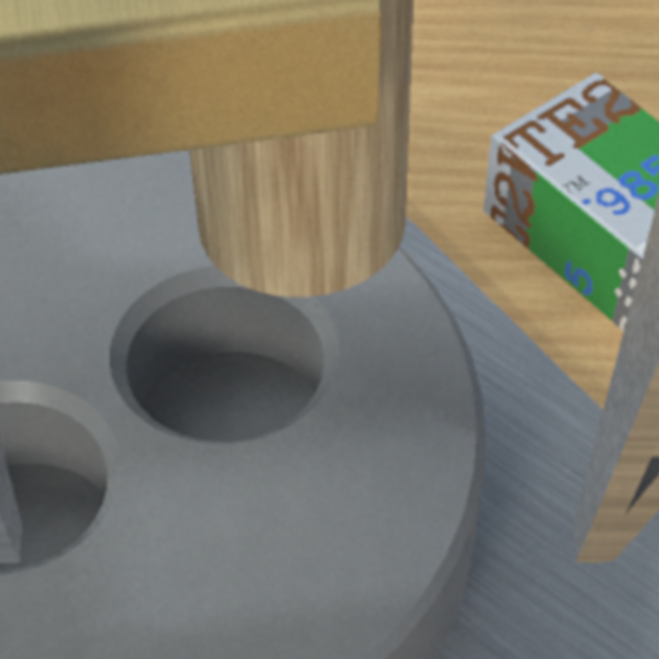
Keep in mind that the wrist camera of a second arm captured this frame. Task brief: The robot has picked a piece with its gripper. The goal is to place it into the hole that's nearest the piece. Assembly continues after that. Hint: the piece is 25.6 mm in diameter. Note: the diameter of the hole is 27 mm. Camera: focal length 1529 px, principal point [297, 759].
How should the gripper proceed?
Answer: Swing the piece's top 3° toward the viewer, pivoting on its tip. Move the piece 11 mm to the left and 2 mm toward the viewer. Then push it straight in.
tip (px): [302, 230]
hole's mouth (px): [224, 351]
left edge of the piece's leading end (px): [210, 236]
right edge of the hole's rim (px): [324, 345]
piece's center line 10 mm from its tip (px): [299, 164]
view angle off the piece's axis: 48°
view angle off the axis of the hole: 42°
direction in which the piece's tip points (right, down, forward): [0.03, 0.48, 0.87]
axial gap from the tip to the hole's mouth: 19 mm
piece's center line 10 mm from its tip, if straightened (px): [300, 166]
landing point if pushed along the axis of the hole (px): [305, 336]
